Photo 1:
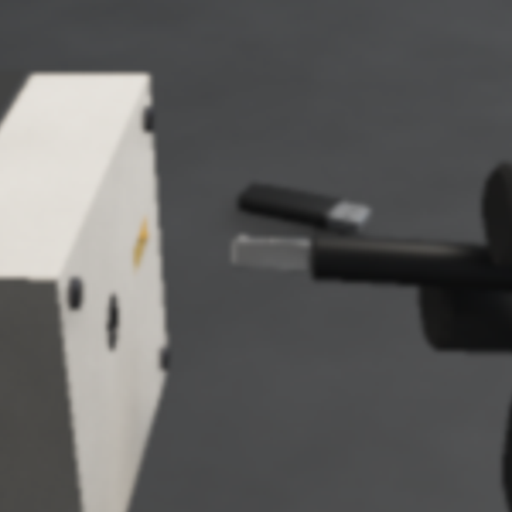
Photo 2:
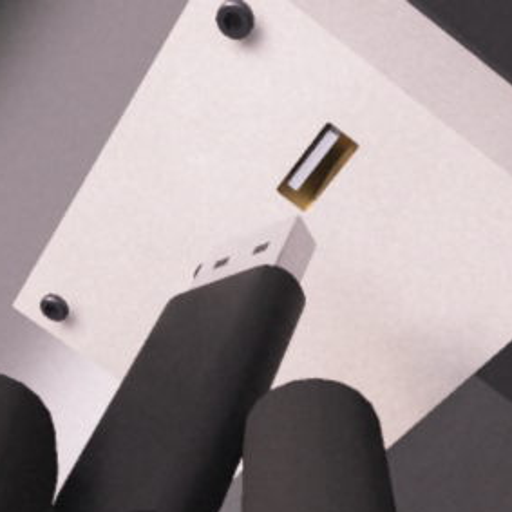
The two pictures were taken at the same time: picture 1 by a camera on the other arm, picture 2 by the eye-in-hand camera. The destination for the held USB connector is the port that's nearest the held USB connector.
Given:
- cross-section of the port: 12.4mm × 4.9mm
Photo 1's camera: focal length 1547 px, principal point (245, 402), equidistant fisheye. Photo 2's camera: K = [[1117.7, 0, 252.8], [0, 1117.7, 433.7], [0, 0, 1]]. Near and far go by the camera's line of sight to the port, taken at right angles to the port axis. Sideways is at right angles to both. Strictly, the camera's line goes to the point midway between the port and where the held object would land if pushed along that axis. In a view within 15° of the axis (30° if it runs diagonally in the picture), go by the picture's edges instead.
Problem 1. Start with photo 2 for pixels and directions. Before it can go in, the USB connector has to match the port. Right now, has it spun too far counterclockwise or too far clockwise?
clockwise

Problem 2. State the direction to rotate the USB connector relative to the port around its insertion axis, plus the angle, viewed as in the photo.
counterclockwise, 28°

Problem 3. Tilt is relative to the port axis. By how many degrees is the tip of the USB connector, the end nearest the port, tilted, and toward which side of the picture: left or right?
3° to the left

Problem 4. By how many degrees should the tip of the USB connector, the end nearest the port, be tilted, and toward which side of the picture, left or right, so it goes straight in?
3° to the right

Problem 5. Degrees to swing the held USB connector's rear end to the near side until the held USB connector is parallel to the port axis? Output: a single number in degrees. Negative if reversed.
-2

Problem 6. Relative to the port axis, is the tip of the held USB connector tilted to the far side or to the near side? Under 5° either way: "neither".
neither

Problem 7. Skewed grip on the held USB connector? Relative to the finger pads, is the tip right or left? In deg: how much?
15° right

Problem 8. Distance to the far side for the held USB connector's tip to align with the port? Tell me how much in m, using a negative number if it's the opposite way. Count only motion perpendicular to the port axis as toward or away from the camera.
-0.0022

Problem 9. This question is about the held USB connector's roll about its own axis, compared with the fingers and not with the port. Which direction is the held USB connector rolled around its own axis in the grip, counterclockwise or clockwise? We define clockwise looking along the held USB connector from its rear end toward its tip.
Counterclockwise

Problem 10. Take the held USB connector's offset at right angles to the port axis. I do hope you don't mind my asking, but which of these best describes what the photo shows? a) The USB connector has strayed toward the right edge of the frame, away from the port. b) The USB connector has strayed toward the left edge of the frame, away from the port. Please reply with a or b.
b

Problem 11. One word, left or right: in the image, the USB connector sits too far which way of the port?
left
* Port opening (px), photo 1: (140, 244)
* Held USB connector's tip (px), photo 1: (236, 252)
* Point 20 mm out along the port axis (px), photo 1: (264, 248)
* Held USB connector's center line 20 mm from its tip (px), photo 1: (362, 259)
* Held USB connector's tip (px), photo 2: (264, 245)
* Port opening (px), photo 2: (316, 168)
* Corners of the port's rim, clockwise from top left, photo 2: (327, 120), (360, 145), (305, 213), (274, 190)
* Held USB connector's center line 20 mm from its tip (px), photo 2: (212, 348)
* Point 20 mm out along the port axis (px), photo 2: (265, 254)
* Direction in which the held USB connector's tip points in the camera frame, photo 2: [0.27, -0.65, 0.71]
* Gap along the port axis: 0.0158 m
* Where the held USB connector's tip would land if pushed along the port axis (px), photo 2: (304, 178)
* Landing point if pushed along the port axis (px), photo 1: (138, 249)
